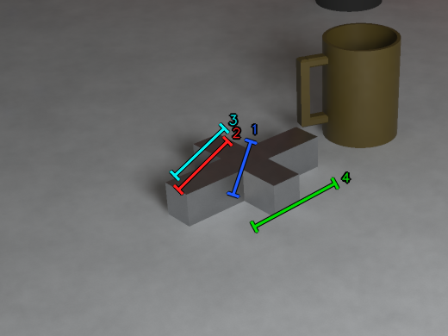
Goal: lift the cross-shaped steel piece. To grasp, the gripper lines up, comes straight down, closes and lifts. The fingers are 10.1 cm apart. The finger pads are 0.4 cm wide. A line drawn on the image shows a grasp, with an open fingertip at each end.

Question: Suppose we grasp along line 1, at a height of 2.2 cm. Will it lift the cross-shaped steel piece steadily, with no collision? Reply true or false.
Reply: true
